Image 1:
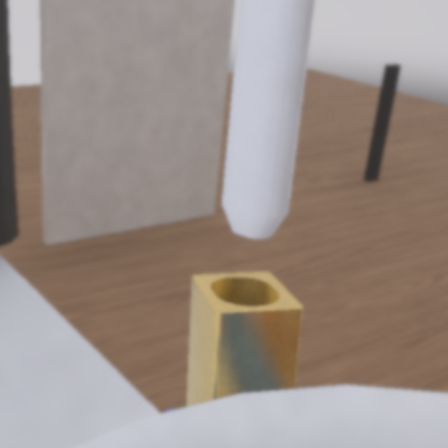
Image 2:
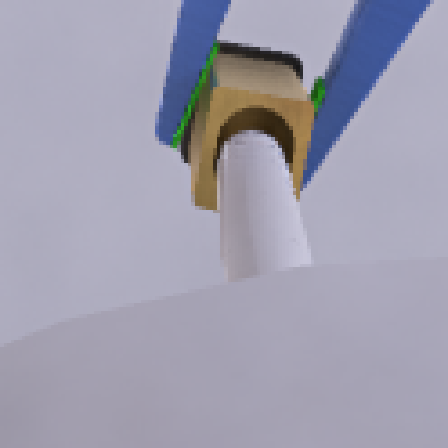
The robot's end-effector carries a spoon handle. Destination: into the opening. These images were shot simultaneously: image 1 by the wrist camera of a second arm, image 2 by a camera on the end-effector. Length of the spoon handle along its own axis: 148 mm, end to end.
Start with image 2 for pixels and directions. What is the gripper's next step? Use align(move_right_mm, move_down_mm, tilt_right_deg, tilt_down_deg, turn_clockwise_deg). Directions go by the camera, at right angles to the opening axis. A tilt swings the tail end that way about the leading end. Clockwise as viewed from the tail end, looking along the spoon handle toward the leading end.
align(0.4, 0.2, 2, 1, 30)

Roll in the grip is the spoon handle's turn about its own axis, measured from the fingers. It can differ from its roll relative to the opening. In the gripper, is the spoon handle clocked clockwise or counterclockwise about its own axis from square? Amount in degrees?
Counterclockwise, 22°
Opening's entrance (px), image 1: (244, 290)
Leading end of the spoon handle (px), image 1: (251, 232)
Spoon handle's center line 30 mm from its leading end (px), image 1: (274, 26)
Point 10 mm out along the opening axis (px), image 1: (248, 230)
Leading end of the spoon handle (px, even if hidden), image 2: (254, 167)
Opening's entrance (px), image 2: (253, 154)
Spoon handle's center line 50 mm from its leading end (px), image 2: (266, 256)
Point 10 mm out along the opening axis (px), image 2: (258, 169)
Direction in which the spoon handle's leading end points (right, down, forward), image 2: [0.04, -0.05, 1.00]
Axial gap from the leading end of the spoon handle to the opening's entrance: 9.7 mm
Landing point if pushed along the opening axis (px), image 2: (250, 153)
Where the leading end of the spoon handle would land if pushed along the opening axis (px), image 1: (247, 291)

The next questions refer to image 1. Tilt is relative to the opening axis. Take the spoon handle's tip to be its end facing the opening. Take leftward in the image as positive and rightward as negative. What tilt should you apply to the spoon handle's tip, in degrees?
-2°
